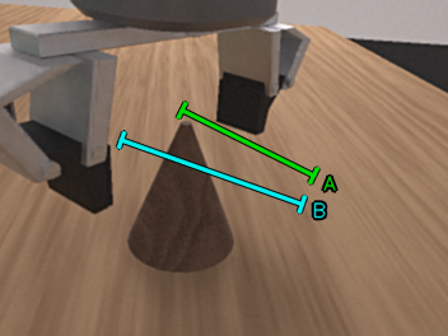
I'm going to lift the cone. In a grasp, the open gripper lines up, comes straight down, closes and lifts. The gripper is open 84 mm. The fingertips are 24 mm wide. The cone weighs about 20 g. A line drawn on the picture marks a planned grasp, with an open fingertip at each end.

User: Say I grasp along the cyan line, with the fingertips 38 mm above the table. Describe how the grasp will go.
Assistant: It's held firmly, and lifts cleanly.
